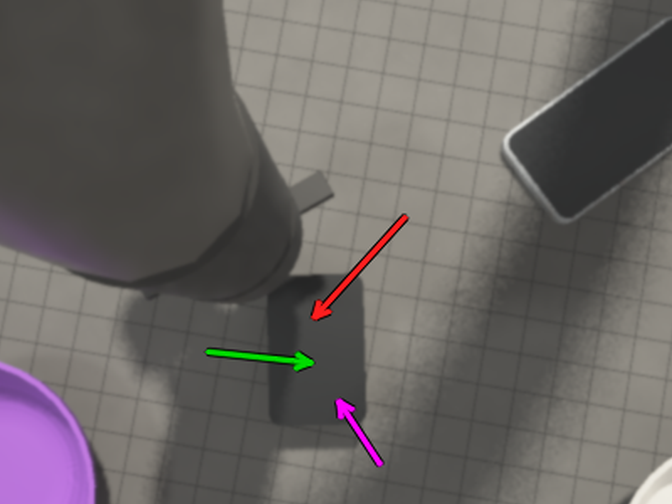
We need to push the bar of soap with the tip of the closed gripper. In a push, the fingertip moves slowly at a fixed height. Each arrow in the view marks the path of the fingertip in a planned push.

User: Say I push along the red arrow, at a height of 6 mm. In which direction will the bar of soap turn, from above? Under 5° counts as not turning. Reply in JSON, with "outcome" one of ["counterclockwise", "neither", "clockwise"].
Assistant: {"outcome": "counterclockwise"}
